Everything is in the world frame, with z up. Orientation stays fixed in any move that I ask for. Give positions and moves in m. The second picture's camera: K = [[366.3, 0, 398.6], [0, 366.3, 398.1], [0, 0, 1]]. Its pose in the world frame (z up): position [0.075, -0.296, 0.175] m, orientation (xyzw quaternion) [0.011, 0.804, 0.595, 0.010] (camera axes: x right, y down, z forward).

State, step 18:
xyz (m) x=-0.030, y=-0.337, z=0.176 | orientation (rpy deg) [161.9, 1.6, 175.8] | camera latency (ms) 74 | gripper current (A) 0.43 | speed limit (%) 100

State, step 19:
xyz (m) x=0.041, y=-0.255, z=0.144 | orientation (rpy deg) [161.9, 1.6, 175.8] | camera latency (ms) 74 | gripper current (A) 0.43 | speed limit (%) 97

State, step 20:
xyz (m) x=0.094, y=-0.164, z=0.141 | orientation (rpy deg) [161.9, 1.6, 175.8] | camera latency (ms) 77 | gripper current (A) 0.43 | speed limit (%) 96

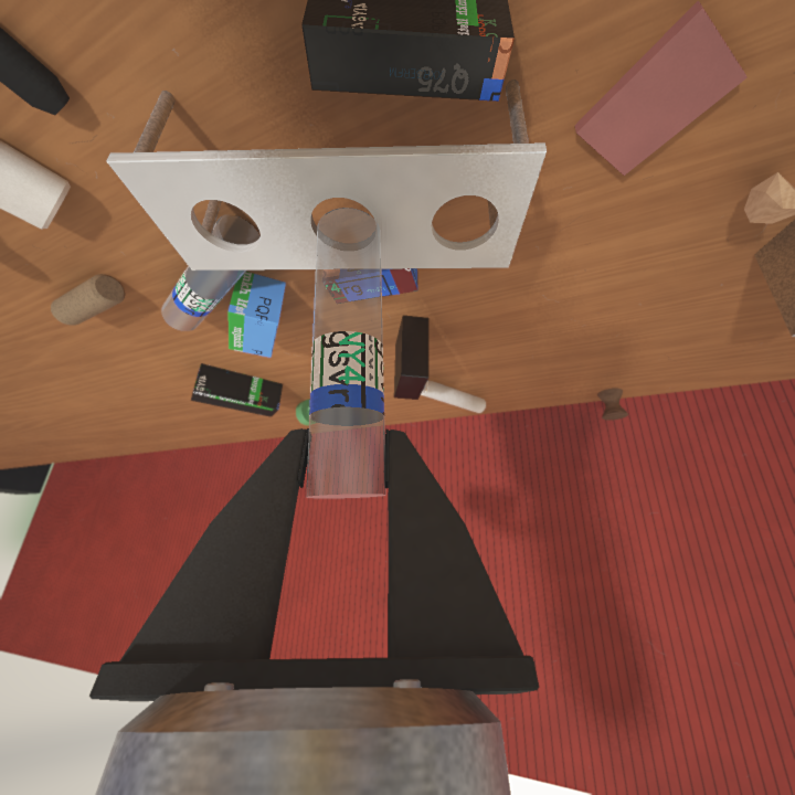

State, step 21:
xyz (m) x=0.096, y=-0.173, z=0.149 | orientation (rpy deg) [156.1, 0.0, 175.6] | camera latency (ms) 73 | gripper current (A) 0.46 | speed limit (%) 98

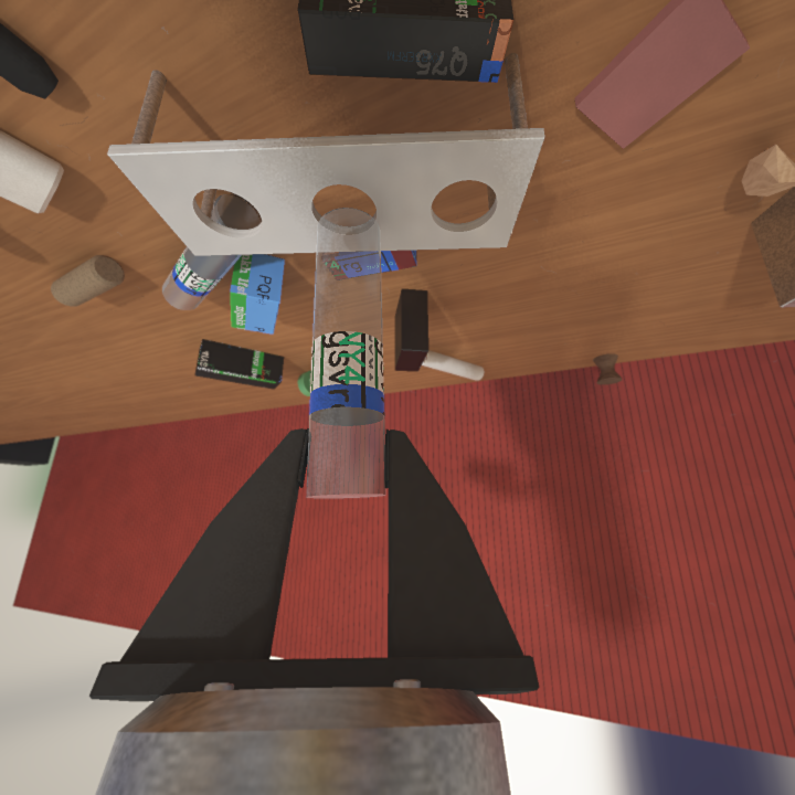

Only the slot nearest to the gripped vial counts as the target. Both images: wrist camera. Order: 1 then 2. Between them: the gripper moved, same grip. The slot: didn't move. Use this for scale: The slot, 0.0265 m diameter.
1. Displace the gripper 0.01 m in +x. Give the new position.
x=0.106, y=-0.173, z=0.149
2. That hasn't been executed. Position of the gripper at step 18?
x=-0.030, y=-0.337, z=0.176
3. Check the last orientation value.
[156.1, 0.0, 175.6]
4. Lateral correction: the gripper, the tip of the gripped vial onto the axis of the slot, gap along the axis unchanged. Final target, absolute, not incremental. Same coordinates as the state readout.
x=0.098, y=-0.174, z=0.149
